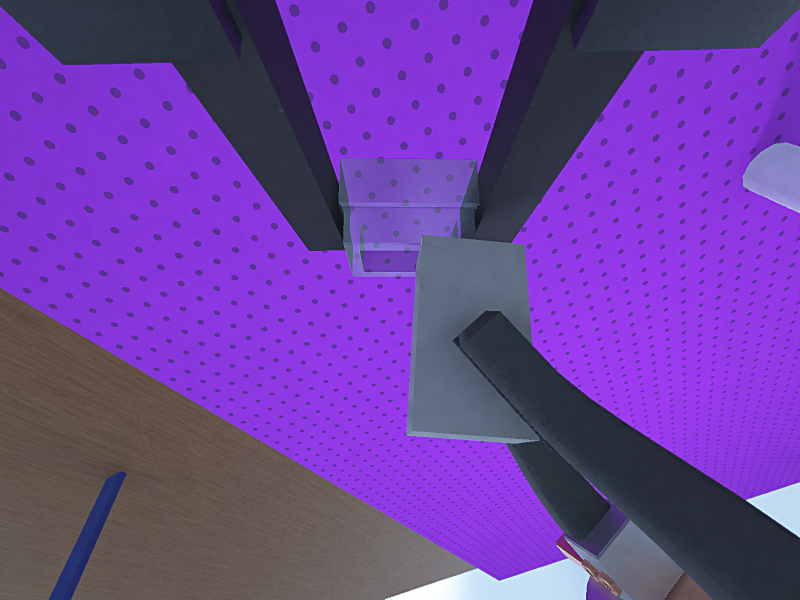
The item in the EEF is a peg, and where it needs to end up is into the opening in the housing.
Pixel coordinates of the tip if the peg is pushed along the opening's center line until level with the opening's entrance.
(466, 244)

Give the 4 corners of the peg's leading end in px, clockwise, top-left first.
(422, 234), (524, 244), (505, 271), (416, 263)

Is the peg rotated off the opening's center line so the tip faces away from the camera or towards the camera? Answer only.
Away

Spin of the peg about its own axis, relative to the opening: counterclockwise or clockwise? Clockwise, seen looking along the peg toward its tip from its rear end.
Clockwise

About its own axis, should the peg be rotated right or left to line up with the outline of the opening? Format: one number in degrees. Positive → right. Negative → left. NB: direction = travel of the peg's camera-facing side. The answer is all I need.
-2

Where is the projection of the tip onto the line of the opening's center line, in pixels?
(408, 271)

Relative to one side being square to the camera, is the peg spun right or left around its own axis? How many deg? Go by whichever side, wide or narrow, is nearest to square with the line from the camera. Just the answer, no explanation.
Right, 13°

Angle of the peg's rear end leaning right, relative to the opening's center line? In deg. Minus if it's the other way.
-4

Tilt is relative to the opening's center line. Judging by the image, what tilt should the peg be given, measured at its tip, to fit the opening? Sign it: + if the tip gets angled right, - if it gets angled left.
-4°

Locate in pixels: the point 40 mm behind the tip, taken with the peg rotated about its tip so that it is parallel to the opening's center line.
(477, 411)

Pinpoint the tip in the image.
(467, 254)

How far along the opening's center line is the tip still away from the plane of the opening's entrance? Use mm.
2.9 mm

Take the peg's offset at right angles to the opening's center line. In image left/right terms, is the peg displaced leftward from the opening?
No

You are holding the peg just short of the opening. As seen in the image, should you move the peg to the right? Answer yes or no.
No

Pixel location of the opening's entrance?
(408, 262)

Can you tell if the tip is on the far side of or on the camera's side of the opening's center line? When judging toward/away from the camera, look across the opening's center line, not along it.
Camera's side

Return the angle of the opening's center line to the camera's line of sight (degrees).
67°

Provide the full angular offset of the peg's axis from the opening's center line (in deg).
8°
